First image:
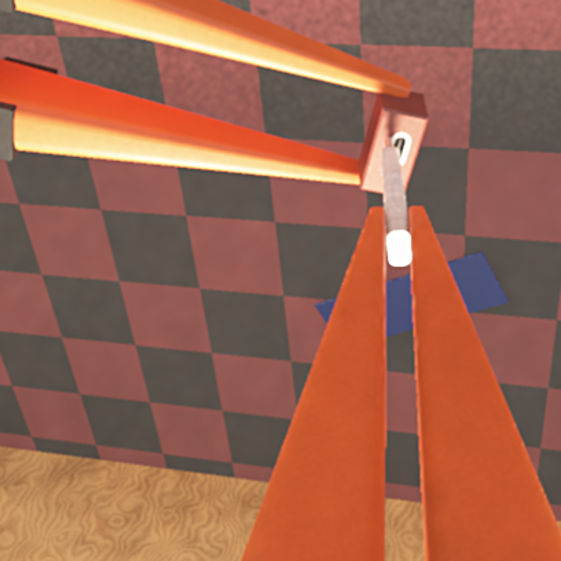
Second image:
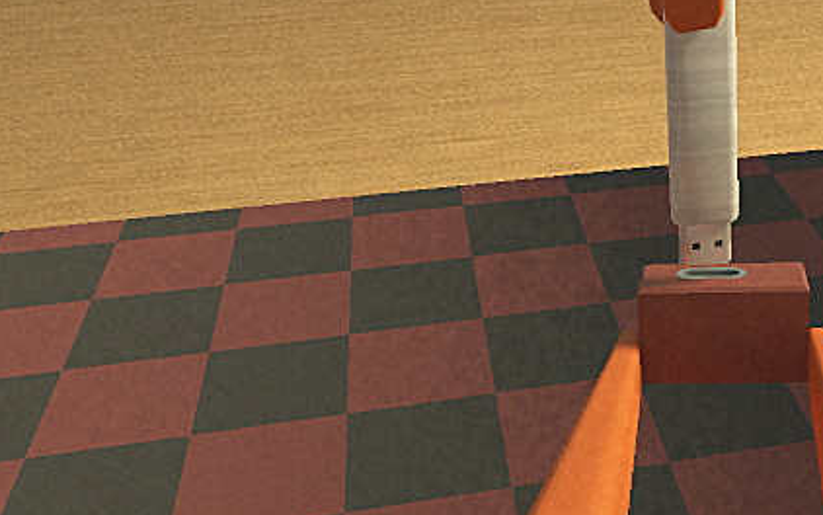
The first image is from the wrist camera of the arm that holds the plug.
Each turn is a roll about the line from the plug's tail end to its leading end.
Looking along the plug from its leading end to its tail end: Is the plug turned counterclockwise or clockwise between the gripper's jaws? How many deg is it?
clockwise, 2°
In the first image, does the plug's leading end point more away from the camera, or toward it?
away
